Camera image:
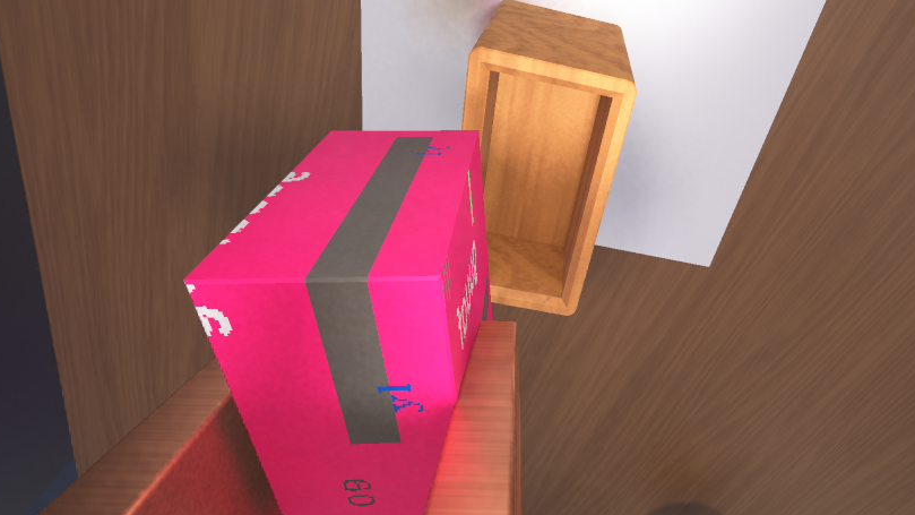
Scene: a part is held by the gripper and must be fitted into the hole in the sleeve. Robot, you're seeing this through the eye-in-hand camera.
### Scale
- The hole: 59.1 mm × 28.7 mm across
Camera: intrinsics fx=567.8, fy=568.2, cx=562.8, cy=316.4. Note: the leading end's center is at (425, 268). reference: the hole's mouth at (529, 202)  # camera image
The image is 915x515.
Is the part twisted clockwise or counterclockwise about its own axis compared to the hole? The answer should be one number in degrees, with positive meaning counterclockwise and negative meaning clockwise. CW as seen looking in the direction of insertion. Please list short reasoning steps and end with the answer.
Across its leading end, its midline runs from (362, 268) to (488, 267)
Matched to the hole, that would run from (361, 258) to (488, 277)
So it's rolled about 11° counterclockwise
Answer: 11
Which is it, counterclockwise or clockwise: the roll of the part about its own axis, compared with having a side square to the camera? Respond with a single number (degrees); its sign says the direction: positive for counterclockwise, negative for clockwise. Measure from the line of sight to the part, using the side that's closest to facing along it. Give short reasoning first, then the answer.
Across its leading end, its midline runs from (362, 268) to (488, 267)
Square to the camera, that would run from (362, 248) to (485, 286)
So it's rolled about 22° counterclockwise
Answer: 22
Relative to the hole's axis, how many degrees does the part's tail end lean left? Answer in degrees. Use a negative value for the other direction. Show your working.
Leading end at (425, 268)
50 mm back along its center line: (369, 450)
If it were straight, that would be at (347, 468)
The difference has a component of 18.7 px right
At about 7.64 px/mm, that's 18.7 / 7.64 = 2.4 mm
Its tail end leans asin(2.4 / 50) = 3° that way, so its leading end points left
Answer: -3
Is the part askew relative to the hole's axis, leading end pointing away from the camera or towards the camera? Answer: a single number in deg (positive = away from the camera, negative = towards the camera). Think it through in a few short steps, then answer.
Leading end at (425, 268)
50 mm back along its center line: (369, 450)
If it were straight, that would be at (347, 468)
The difference has a component of 20.4 px towards the camera
At about 4.43 px/mm, that's 20.4 / 4.43 = 4.6 mm
Its tail end leans asin(4.6 / 50) = 5° that way, so its leading end points away from the camera
Answer: 5
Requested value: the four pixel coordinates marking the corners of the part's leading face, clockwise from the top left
(332, 130), (478, 129), (496, 372), (384, 374)
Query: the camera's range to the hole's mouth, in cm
15.0 cm
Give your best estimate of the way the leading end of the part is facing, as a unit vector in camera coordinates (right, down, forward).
[-0.05, -0.56, 0.83]
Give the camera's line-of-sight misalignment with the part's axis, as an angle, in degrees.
31
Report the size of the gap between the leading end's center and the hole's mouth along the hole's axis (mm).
35.5
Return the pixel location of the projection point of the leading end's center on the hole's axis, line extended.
(517, 281)
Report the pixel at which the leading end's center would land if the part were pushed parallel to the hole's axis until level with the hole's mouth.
(455, 191)
